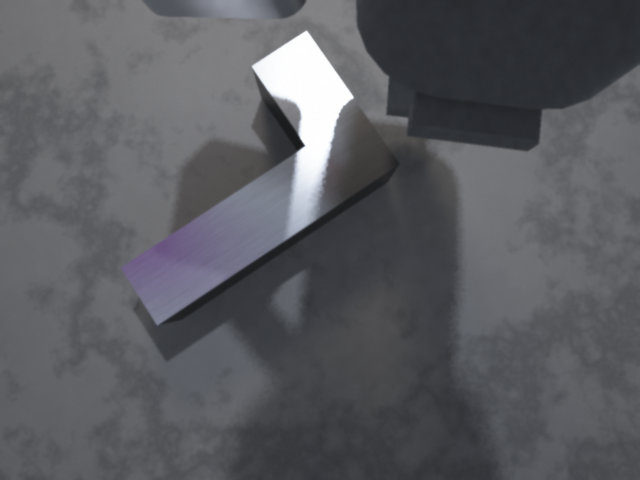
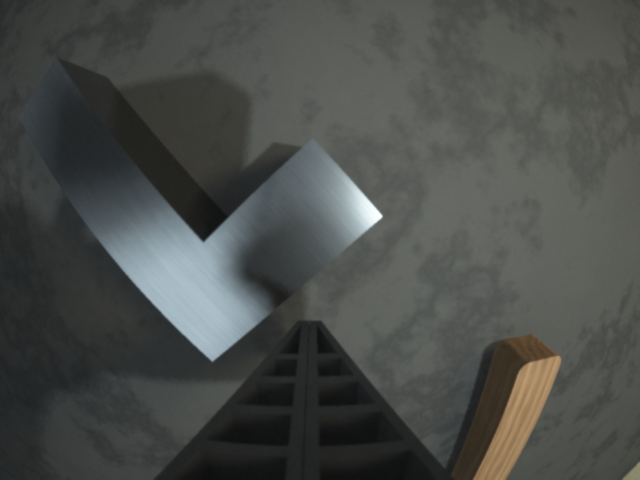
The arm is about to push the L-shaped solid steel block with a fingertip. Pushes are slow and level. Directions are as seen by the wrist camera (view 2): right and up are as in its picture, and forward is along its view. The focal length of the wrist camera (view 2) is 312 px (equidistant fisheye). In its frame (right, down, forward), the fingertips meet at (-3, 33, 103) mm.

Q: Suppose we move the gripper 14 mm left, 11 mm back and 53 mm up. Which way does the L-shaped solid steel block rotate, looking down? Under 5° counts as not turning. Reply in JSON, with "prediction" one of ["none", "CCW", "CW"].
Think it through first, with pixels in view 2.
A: The push goes from (309, 336) to (263, 172).
In view 2, it goes mostly up.
The center of mass is at (174, 199).
The push's line passes right of the center of mass.
Pushing up, right of the center of mass, turns it counterclockwise.
Answer: {"prediction": "CCW"}
